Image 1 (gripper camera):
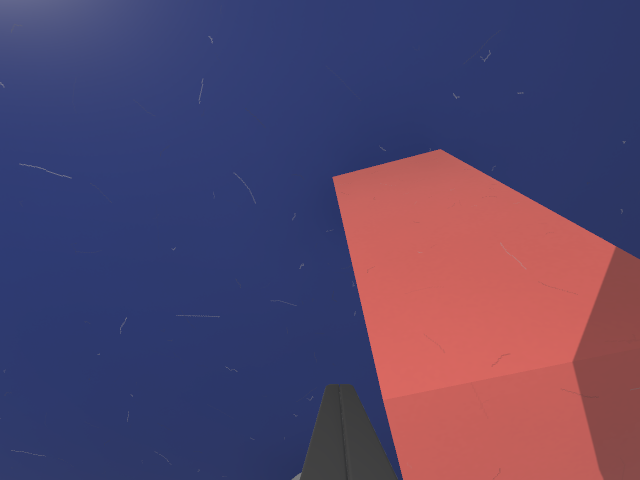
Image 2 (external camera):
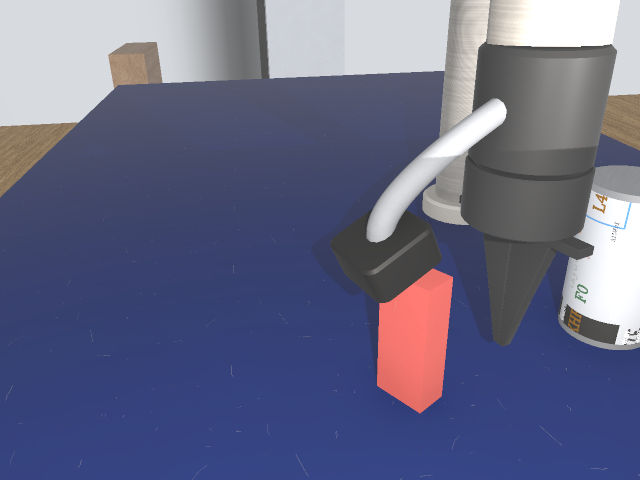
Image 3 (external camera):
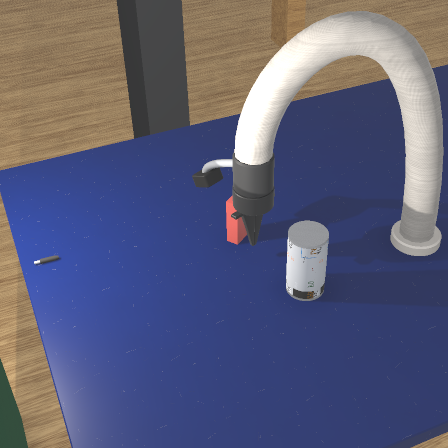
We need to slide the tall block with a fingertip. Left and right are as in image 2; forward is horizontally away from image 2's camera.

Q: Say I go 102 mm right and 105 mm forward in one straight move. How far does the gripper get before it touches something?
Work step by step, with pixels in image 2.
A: Path of the gripper's tip: (501, 342) to (585, 265)
Height above the table: 30 mm to 30 mm
After 76 mm, the body of the gripper hits the can at (602, 189).
Answer: About 76 mm
